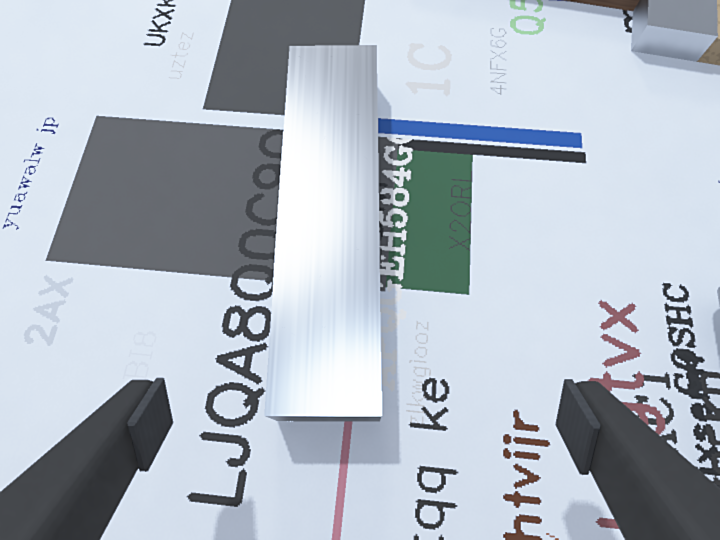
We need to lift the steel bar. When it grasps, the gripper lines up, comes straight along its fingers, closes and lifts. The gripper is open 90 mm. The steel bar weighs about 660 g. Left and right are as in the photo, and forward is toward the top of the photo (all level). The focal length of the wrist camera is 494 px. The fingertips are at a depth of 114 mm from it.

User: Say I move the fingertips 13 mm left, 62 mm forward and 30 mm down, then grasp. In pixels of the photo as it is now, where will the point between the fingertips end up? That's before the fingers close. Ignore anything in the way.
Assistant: (325, 219)

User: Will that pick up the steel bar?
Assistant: Yes.

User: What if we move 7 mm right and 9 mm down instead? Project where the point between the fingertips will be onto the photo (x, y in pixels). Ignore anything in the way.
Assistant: (389, 404)

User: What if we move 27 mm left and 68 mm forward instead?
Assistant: (266, 152)
